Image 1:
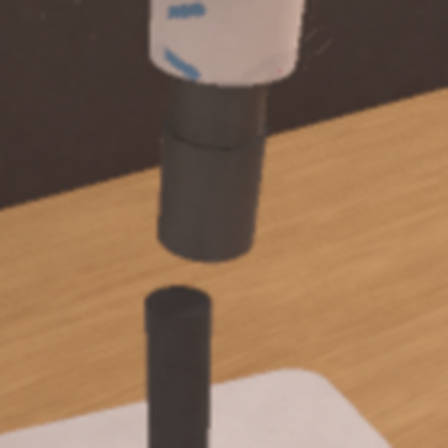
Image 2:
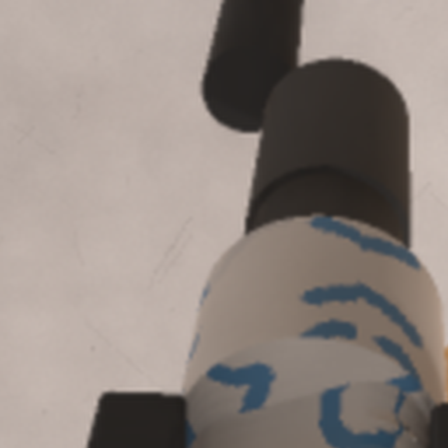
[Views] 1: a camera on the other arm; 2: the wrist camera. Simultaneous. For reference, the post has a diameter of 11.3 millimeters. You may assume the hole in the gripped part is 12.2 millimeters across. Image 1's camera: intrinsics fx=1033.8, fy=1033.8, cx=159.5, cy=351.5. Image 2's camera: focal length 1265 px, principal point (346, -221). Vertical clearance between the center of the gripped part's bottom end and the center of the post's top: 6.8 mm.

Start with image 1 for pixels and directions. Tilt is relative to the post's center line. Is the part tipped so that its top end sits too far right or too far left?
right

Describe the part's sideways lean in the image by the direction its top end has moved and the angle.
Right, 4°

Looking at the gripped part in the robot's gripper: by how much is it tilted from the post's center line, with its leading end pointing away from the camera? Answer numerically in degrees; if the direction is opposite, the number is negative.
4

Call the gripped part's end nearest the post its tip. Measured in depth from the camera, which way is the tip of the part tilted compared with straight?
Away from the camera

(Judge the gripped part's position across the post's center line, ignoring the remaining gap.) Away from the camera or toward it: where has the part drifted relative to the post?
Away from it

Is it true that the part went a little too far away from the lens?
Yes

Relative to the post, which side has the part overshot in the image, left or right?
Right

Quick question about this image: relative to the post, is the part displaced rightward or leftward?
It's displaced rightward.

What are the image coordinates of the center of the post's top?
(178, 301)

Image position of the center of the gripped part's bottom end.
(205, 238)

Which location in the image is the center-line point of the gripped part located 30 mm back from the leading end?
(221, 67)

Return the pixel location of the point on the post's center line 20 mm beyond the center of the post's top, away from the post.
(177, 188)

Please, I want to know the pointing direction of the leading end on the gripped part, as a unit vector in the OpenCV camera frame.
[-0.06, 0.80, 0.59]

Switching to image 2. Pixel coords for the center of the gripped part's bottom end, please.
(336, 120)

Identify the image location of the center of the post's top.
(248, 89)

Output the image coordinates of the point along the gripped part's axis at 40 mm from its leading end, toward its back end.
(315, 389)

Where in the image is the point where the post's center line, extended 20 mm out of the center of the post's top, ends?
(234, 178)

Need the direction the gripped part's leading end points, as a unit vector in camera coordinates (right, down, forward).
[0.04, -0.31, 0.95]

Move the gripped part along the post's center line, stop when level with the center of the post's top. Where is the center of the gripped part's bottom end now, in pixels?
(337, 93)

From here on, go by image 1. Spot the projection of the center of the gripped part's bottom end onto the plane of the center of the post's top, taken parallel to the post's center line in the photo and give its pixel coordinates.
(204, 274)
